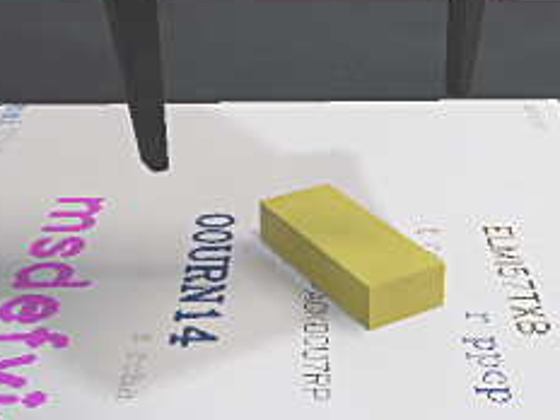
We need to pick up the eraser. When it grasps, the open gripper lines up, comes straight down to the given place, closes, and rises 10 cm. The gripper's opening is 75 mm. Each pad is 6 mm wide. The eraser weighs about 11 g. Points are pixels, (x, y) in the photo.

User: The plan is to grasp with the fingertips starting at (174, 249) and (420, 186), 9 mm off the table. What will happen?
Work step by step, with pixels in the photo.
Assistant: Way in: clear.
The fingers overlap it by 3 mm from their tips.
Width at the pads: 21 mm
Once gripped, the pads press on it head-on.
Weight: about 11 g
Center of mass: (346, 250), 17 mm horizontally from the middle of where it's gripped
The pads can hold that.
Answer: It's held firmly, and lifts cleanly.
